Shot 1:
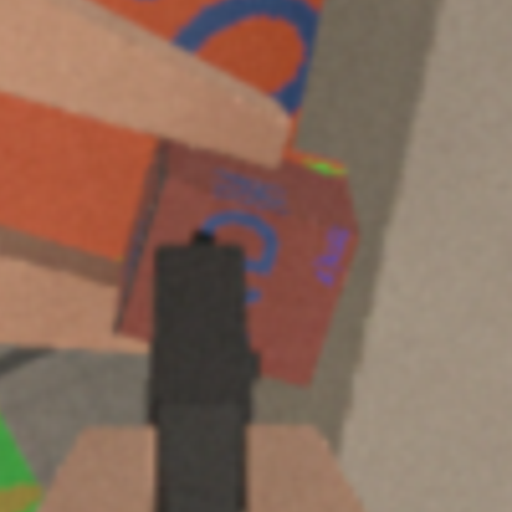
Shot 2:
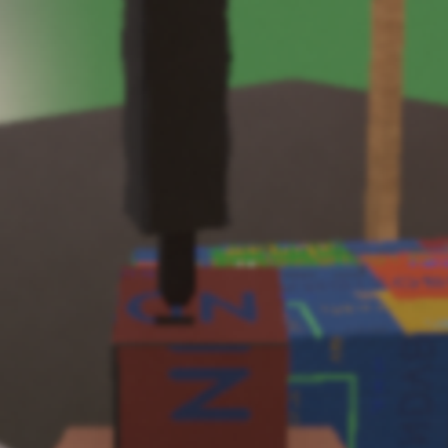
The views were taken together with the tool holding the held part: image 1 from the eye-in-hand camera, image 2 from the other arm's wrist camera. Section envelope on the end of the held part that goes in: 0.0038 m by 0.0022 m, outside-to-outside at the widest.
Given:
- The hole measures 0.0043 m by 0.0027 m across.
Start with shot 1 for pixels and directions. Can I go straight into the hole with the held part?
Not yet. Roll the held part 17° clockwise, as seen from its back end. Then slide it straight in.

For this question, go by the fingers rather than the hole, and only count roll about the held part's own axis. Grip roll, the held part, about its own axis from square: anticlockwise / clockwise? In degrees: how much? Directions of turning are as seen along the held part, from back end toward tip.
Can't tell exactly from this view: somewhere between 25° clockwise and 9° anticlockwise. A closer look or another angle would help.

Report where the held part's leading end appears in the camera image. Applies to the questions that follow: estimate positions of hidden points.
(199,256)

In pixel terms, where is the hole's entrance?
(200,250)

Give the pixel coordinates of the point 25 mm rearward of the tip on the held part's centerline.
(199,341)

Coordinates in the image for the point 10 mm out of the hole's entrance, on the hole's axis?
(200,281)

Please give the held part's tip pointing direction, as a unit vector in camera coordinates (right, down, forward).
[-0.03, -0.28, 0.96]

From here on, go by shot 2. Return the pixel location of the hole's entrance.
(175,320)

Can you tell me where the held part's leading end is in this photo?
(176,305)

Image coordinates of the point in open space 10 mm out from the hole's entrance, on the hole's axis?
(174,232)

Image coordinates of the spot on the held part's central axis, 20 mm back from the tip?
(175,124)

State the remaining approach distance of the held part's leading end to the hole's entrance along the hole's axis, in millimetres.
2 mm

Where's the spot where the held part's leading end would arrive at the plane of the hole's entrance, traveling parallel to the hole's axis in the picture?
(176,320)

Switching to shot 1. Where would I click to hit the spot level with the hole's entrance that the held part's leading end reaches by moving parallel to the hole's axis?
(199,251)

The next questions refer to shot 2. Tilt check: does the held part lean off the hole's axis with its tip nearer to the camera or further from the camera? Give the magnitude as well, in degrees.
0°
